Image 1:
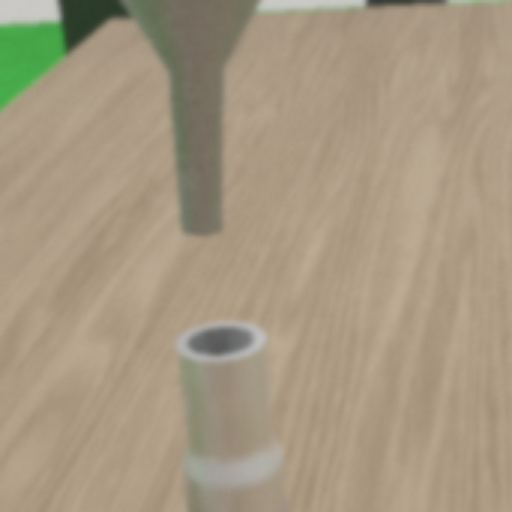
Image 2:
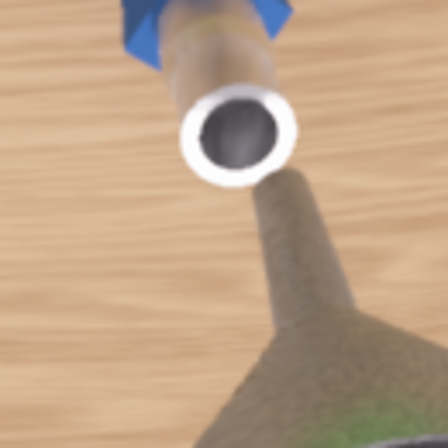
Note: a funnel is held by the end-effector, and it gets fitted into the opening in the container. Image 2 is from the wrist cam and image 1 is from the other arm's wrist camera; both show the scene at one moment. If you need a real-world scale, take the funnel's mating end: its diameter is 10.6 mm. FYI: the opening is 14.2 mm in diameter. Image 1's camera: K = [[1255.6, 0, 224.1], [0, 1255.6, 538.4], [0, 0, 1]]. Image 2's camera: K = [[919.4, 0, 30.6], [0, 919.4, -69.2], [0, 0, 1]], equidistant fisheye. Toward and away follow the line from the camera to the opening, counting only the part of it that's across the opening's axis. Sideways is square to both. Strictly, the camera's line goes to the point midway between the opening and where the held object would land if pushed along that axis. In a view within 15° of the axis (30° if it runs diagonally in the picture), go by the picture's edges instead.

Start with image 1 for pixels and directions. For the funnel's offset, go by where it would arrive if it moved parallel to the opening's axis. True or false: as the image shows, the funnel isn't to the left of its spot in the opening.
False

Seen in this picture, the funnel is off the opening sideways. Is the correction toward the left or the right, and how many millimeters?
Toward the right, 1.6 mm

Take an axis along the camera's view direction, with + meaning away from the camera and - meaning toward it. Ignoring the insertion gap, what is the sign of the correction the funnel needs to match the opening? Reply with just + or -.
-

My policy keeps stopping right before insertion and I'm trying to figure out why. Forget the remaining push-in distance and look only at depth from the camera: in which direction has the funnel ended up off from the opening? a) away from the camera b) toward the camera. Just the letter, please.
a

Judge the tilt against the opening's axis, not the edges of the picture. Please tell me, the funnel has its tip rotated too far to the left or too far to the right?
Too far to the left.

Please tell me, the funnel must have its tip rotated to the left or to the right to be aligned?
To the right.

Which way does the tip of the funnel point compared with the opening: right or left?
Left
